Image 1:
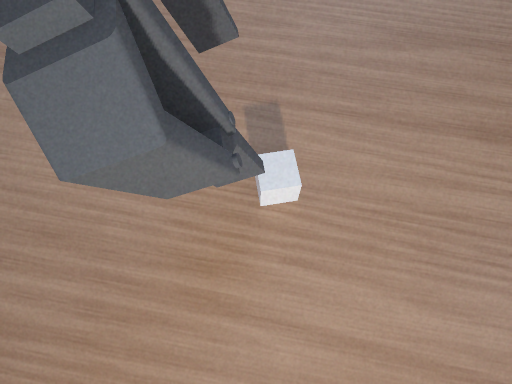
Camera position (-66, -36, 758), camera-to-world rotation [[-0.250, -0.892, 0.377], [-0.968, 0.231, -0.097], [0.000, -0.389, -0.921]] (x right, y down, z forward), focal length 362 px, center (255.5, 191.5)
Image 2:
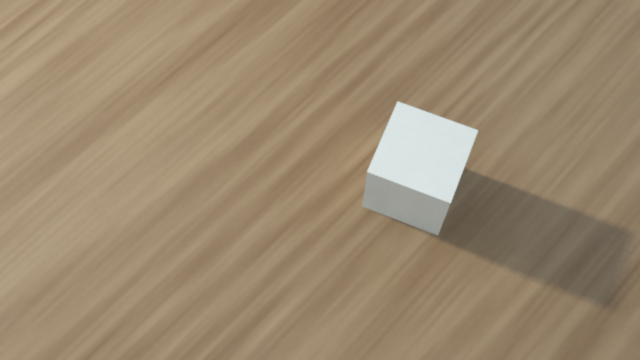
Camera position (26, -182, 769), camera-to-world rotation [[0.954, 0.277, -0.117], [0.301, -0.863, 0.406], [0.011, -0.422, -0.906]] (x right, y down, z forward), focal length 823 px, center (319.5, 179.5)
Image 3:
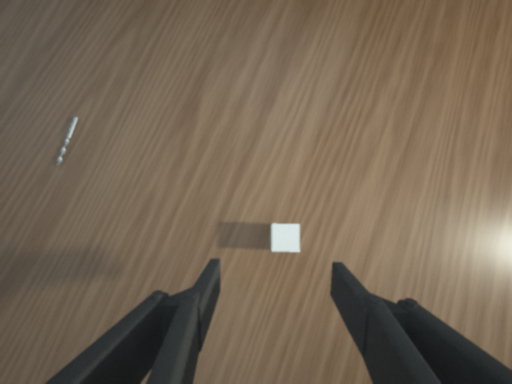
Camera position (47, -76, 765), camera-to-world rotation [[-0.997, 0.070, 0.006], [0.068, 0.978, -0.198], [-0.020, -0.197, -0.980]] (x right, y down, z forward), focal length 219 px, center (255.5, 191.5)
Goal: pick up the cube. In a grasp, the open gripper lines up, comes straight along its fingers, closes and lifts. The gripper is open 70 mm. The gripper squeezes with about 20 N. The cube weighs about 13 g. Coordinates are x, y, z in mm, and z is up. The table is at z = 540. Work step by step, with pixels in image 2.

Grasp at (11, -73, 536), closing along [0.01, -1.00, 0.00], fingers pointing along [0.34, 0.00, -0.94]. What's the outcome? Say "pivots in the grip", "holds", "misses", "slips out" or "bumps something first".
Open fingertips: (339, 285) and (400, 90)
Their height above the table: -4 mm
Way in: a finger hits the table at (362, 73).
Answer: bumps something first
